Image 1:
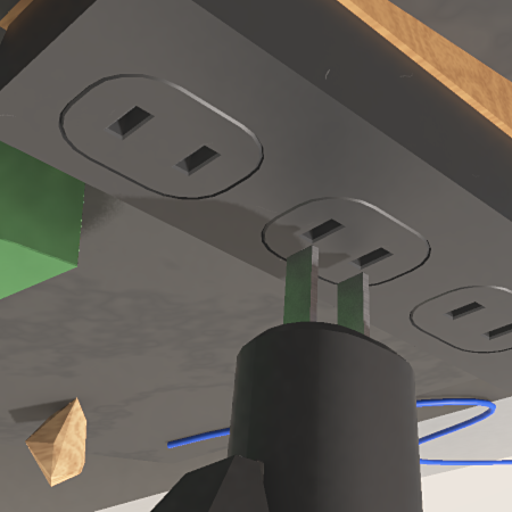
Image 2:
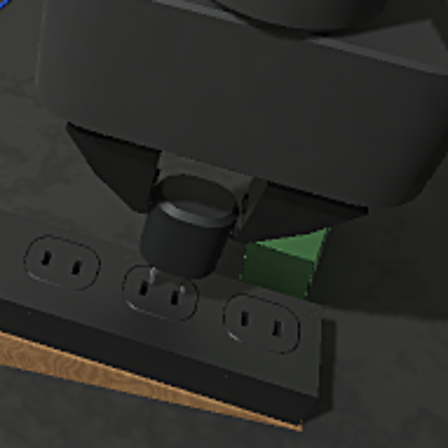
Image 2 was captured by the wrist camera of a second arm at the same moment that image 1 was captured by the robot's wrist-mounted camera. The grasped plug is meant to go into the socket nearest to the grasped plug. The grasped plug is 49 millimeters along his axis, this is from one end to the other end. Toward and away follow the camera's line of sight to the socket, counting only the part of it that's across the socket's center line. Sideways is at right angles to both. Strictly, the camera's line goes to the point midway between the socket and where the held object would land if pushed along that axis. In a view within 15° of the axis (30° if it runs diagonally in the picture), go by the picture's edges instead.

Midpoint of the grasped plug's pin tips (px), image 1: [328, 264]
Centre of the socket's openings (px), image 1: [346, 245]
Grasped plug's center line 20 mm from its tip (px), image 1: [326, 377]
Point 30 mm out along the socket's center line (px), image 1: [347, 418]
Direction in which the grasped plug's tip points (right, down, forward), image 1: [0.02, -0.73, 0.69]
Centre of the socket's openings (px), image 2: [160, 292]
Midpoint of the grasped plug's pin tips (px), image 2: [167, 282]
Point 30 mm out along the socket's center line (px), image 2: [177, 242]
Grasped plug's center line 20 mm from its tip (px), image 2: [179, 249]
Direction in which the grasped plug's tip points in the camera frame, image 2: [-0.12, 0.70, 0.70]
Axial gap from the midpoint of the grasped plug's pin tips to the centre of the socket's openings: 3.3 mm
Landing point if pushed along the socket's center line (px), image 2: [165, 287]
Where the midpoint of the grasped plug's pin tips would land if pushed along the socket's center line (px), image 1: [328, 248]
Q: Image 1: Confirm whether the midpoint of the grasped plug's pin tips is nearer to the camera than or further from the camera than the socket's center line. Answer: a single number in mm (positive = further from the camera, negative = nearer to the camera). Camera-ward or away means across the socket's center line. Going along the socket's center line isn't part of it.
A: +1.0
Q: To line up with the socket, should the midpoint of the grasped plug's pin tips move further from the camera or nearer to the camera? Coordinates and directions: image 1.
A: Nearer
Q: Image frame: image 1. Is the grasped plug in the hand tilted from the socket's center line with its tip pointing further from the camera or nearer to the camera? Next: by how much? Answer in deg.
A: 0°
